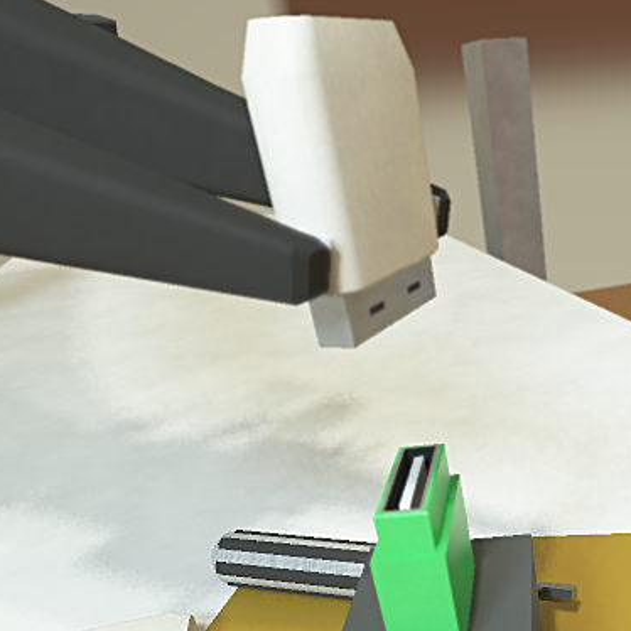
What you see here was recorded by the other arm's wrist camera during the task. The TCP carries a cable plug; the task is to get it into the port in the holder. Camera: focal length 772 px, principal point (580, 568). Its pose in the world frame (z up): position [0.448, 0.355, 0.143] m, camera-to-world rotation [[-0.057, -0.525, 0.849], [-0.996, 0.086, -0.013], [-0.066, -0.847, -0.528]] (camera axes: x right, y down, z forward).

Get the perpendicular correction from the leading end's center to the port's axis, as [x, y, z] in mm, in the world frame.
[15.4, 3.7, 0.0]
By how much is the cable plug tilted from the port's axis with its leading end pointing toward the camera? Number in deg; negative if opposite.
-1
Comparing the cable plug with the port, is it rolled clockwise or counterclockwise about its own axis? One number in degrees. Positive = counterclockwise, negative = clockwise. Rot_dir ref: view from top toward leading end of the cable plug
-18
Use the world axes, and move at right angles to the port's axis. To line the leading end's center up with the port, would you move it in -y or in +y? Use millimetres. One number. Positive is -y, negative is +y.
-4
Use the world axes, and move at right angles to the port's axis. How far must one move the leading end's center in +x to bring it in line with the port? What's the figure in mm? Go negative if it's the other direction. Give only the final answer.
15
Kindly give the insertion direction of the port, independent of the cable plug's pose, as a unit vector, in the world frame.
[0.00, 0.00, -1.00]
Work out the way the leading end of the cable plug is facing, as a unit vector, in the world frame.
[0.02, 0.01, -1.00]
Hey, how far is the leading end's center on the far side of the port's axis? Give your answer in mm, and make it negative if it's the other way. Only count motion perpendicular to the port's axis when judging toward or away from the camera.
-16
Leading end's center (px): (383, 320)
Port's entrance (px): (411, 476)
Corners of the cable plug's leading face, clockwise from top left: (318, 347), (405, 296), (437, 297), (355, 349)
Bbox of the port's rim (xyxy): [383, 446, 435, 511]
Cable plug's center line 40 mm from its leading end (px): (326, 23)
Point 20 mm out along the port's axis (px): (392, 381)
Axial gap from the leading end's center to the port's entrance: 35 mm
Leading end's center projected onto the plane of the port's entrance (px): (420, 509)
